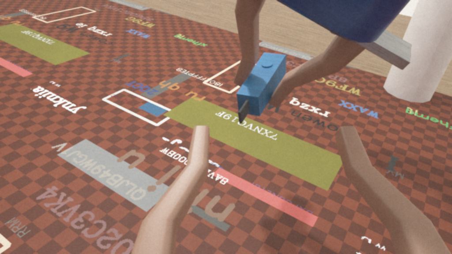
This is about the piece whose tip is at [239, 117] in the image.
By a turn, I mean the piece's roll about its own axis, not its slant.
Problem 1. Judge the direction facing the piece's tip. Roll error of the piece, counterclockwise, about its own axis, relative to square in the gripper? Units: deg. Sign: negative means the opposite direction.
28
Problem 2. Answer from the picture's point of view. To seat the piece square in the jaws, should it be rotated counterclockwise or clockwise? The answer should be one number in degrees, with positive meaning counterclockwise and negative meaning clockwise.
-28
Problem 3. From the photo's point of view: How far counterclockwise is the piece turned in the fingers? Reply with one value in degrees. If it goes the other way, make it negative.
28
